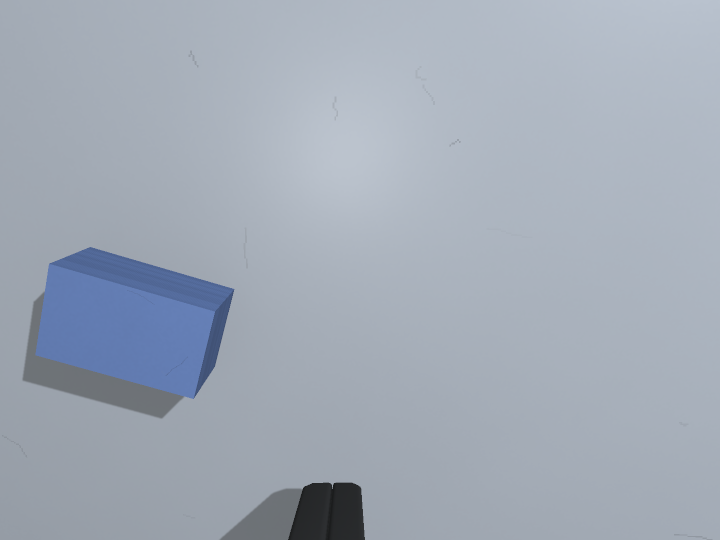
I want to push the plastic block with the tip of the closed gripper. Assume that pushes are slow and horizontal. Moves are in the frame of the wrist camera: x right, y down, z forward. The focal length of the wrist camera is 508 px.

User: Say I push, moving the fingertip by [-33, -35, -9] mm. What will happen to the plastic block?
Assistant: It slides along with almost no turn.
